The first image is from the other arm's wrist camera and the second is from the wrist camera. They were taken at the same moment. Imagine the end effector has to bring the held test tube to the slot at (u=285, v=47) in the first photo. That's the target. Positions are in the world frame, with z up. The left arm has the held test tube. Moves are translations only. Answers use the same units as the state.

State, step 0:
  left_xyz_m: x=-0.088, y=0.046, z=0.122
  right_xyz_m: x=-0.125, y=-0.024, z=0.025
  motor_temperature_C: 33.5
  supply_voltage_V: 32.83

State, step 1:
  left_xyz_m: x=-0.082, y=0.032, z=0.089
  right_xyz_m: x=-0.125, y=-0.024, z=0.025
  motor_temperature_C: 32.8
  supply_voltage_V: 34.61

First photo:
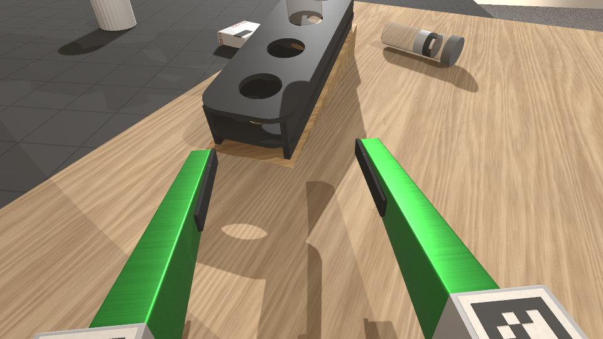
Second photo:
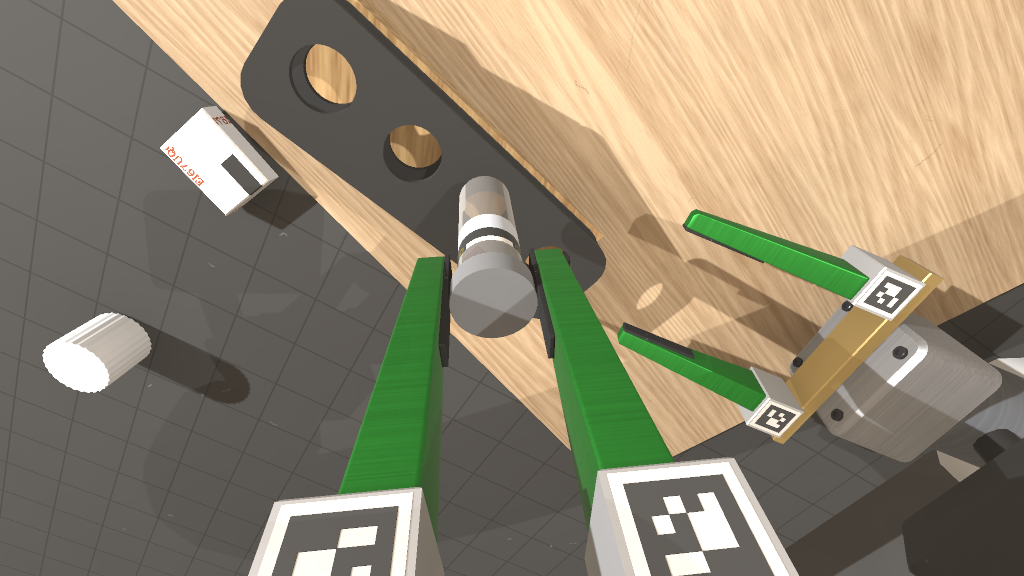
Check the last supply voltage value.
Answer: 34.61 V
